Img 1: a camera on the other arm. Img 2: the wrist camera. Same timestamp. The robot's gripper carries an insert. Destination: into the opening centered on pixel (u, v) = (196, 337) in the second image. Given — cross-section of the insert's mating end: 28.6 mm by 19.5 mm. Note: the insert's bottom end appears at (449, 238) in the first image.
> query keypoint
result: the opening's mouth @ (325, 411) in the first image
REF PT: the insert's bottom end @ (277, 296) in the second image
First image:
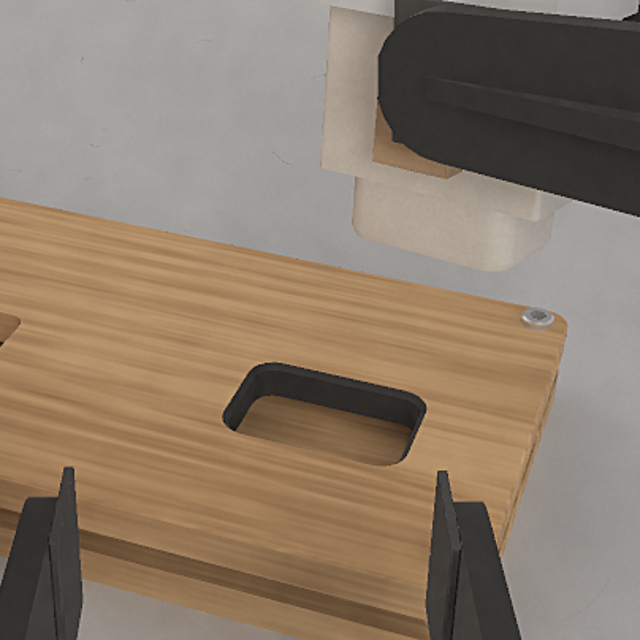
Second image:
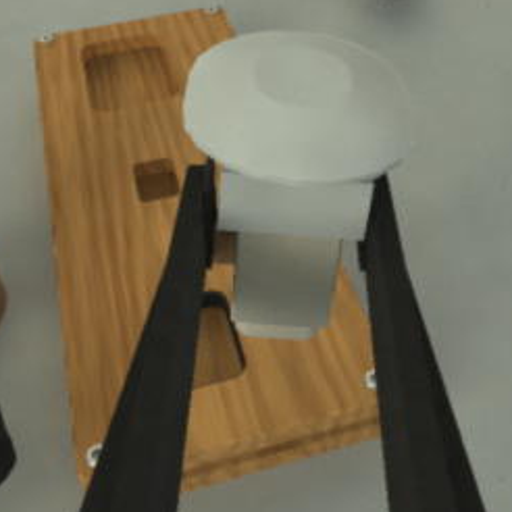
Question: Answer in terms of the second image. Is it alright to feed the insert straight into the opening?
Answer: Not yet. Tilt the insert's tail end 8° left and 4° closer to the camera, pivoting on its tip. Twist it 17° counterclockwise, as seen from its tail end. Shift the insert 22 mm left and 10 mm farther from the camera. Then guide it straight in.
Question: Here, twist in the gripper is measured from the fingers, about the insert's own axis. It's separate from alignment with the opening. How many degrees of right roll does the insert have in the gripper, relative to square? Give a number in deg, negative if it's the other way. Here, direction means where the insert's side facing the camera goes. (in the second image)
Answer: 0
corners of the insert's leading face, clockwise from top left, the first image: (347, 233), (406, 205), (552, 242), (498, 275)
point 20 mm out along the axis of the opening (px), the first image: (334, 307)
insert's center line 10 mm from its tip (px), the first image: (456, 178)
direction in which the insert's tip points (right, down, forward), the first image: [-0.03, 0.87, 0.48]
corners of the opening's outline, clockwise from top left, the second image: (152, 306), (220, 289), (245, 371), (170, 391)
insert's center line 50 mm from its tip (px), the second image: (296, 124)
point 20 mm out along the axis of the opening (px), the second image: (189, 288)
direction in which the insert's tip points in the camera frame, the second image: [-0.08, 0.82, 0.56]
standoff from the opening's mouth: 25 mm
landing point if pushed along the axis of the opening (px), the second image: (281, 358)
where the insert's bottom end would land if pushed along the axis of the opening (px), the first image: (432, 366)
